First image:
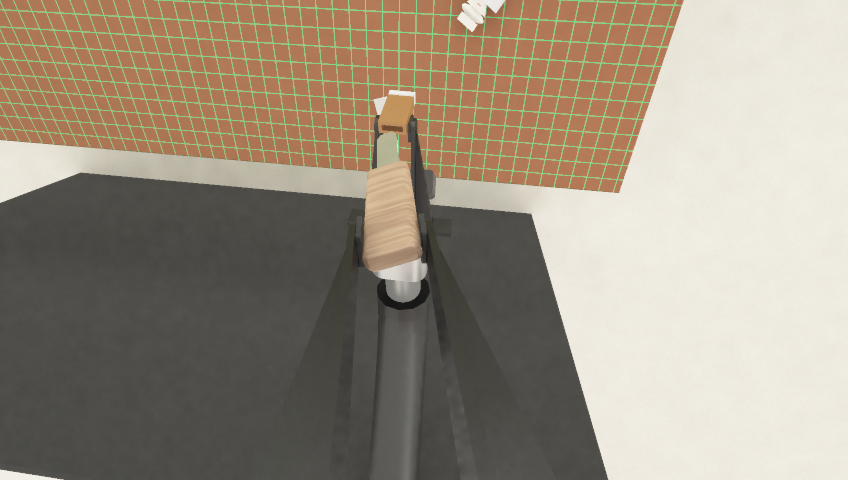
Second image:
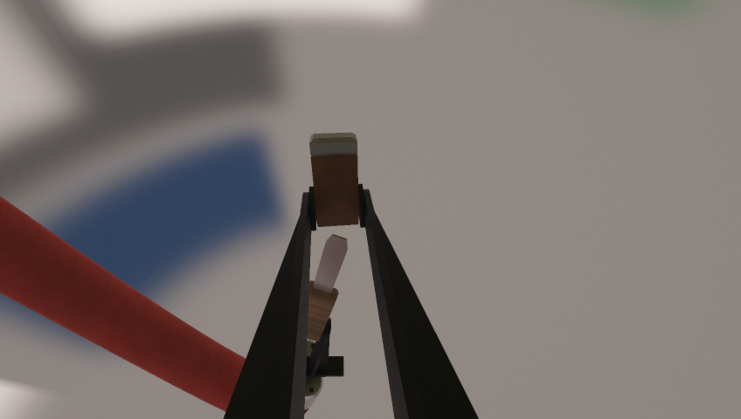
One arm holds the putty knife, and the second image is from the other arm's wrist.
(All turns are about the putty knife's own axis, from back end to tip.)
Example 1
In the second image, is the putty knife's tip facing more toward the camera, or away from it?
Toward
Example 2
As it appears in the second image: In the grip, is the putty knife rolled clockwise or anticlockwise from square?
Clockwise
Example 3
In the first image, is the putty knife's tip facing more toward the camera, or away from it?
Away
